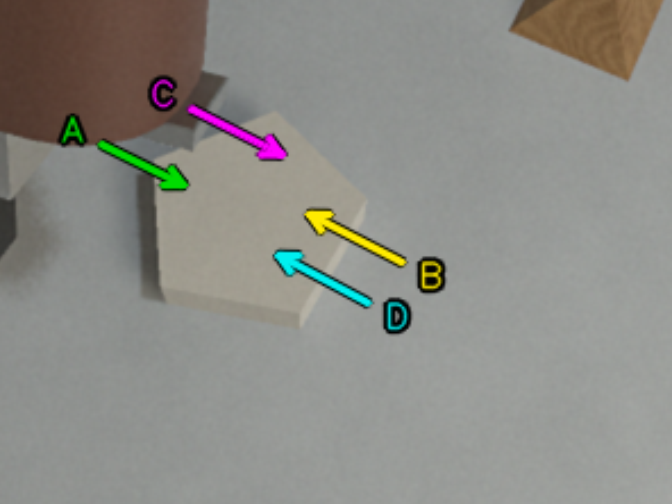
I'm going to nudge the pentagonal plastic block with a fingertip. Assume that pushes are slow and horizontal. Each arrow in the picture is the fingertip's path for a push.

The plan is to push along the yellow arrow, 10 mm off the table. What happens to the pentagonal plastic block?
It slides, and turns counterclockwise by about 20° (seen from above).

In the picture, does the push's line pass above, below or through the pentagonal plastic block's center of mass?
Above it

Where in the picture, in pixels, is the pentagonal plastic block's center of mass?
[252, 221]
